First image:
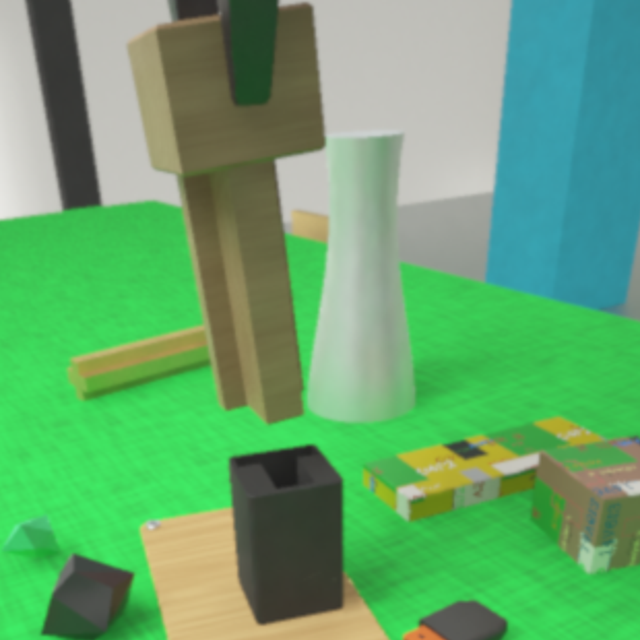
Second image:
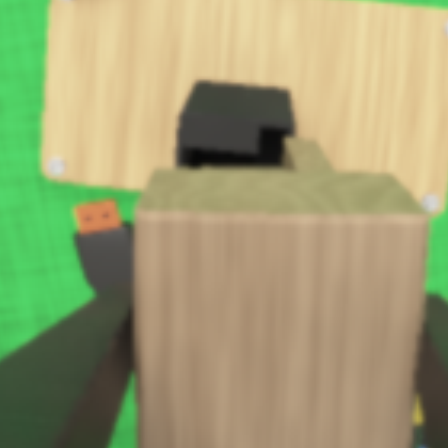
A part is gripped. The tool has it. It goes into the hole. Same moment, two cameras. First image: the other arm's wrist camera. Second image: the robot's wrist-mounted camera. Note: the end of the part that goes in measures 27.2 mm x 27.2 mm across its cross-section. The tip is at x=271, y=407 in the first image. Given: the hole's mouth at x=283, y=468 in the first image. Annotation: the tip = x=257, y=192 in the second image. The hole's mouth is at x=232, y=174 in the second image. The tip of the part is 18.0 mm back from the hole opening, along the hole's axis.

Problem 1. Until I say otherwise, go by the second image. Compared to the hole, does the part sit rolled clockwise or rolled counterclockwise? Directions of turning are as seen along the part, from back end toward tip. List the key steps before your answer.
Across its tip, its midline runs from x=204, y=190 to x=310, y=193
Matched to the hole, that would run from x=204, y=187 to x=310, y=196
So it's rolled about 4° counterclockwise
=> counterclockwise
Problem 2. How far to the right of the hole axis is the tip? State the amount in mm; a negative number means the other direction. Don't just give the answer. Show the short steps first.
Tip at x=257, y=192, hole at x=232, y=174
Gap along the axis ≈ 18.0 mm
Pushed straight in, it lands at x=258, y=171
Its miss has a component of 25.9 px right
Scale that way ≈ 3.81 px/mm
Offset = 25.9 / 3.81 = 6.8 mm
=> 6.8
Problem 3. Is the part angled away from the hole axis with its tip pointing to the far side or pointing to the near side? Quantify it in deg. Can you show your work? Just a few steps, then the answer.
If it were straight, the part would be seen about 17° from end-on
It's seen about 12° from end-on
Its back end leans 17 - 12 = 5° to the near side, so its tip points to the far side
=> 5° to the far side
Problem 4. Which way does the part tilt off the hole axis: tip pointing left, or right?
left
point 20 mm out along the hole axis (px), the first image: x=281, y=408
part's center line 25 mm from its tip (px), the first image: x=259, y=328
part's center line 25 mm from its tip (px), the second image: x=260, y=216
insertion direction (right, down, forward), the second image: [0.02, -0.13, 0.99]
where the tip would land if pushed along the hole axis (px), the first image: x=274, y=460
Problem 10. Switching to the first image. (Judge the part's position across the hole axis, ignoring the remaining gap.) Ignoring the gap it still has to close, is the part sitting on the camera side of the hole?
No
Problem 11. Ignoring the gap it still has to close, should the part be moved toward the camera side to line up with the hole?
Yes
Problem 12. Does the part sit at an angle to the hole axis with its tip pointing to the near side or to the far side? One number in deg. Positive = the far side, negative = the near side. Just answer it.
0
